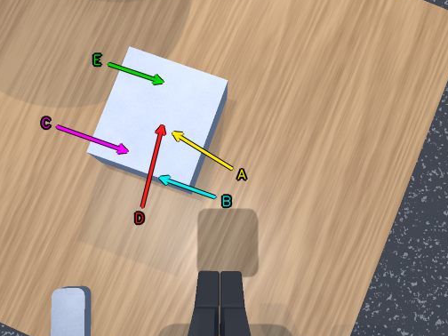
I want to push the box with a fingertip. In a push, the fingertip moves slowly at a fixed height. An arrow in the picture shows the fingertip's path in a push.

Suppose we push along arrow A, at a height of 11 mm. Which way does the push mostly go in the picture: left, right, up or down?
left

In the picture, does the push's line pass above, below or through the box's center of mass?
Through it

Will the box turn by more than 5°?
No.
